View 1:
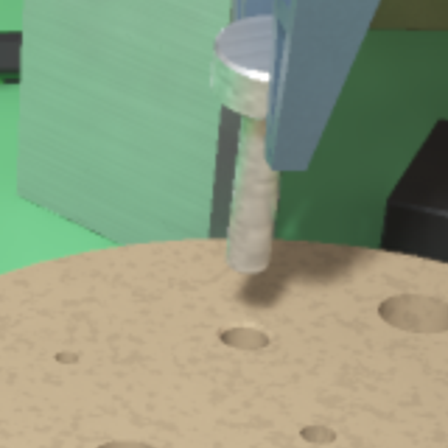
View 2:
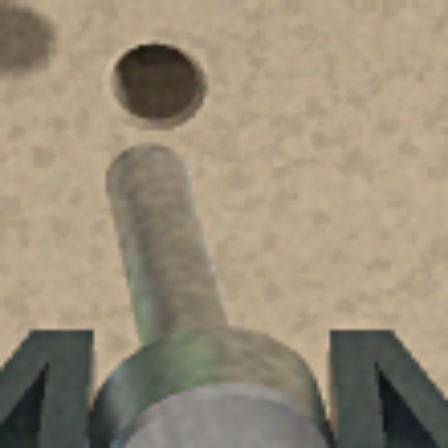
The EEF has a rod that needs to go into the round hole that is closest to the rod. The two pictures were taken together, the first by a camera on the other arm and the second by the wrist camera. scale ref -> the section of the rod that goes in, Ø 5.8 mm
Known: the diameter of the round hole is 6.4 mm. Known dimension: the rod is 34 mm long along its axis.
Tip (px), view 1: [246, 264]
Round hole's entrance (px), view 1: [245, 335]
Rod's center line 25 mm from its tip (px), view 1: [266, 104]
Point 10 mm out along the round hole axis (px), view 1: [252, 270]
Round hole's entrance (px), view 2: [154, 86]
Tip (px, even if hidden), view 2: [145, 173]
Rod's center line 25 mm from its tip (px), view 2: [198, 395]
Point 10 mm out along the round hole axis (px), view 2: [152, 158]
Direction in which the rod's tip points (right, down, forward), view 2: [-0.15, -0.62, 0.77]
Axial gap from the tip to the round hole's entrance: 11 mm
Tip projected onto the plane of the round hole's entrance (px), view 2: [147, 95]
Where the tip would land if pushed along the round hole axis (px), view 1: [239, 333]

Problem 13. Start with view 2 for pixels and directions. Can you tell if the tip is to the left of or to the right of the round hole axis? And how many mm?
0 mm

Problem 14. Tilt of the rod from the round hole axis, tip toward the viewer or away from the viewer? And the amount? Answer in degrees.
Toward, 1.0 degrees

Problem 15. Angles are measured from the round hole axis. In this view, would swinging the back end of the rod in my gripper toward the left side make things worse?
No

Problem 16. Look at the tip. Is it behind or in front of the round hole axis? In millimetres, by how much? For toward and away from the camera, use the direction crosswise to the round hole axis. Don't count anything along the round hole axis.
Behind, 1 mm

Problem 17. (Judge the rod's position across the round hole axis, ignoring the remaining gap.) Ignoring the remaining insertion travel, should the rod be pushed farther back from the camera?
No.
